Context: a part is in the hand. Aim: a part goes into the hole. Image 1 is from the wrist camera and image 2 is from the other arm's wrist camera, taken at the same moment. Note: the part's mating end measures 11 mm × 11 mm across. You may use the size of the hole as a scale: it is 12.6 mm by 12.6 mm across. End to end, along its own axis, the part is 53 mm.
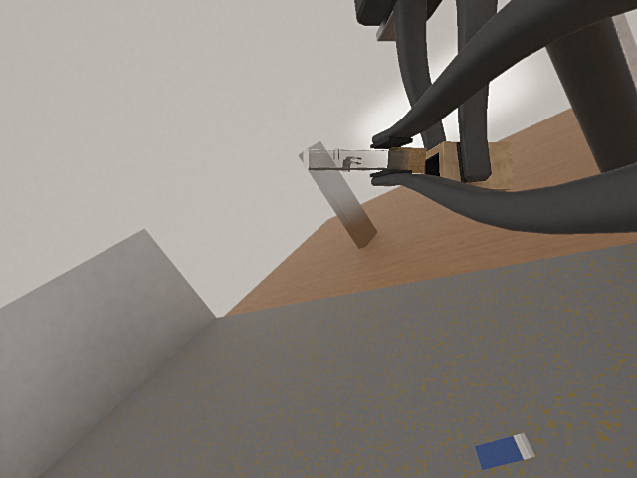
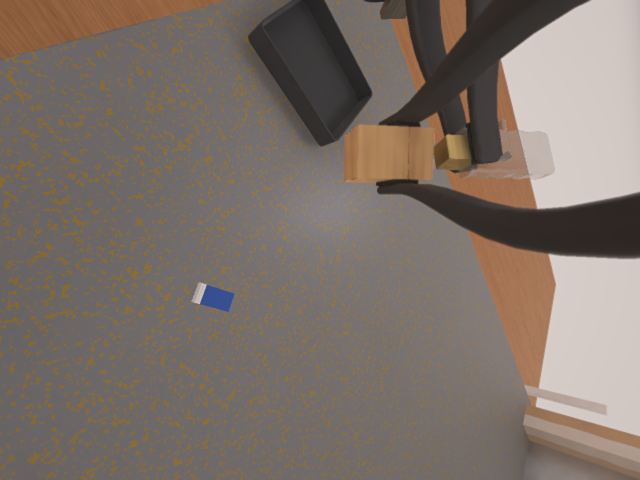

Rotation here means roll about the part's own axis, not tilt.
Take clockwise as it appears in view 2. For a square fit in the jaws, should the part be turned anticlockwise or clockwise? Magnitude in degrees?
10° clockwise
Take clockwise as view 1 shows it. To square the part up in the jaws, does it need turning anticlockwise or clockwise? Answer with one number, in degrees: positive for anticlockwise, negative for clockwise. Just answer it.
10
